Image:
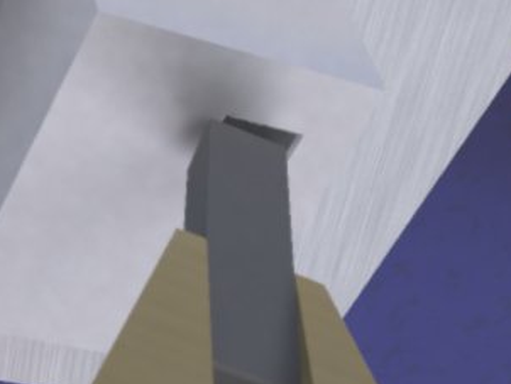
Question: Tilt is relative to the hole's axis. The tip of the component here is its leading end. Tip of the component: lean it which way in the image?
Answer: Left

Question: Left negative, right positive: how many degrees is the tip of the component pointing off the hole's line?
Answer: 7°

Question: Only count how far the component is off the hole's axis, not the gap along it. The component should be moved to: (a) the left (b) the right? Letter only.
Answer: b

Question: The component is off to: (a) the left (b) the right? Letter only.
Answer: a

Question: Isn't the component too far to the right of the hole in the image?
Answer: No

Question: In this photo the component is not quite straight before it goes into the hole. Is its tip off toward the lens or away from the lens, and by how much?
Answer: Away from the lens, 20°

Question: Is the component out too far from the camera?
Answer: No

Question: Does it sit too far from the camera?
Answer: No.

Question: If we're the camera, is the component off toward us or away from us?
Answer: toward us
